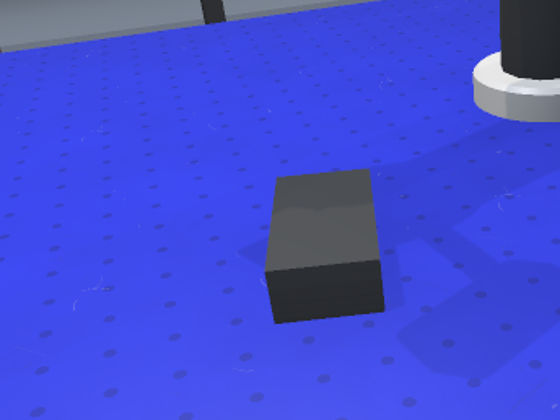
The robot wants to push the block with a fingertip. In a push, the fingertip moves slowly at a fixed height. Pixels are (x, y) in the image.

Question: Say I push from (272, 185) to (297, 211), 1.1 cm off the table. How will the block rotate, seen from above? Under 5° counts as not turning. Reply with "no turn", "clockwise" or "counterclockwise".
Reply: no turn
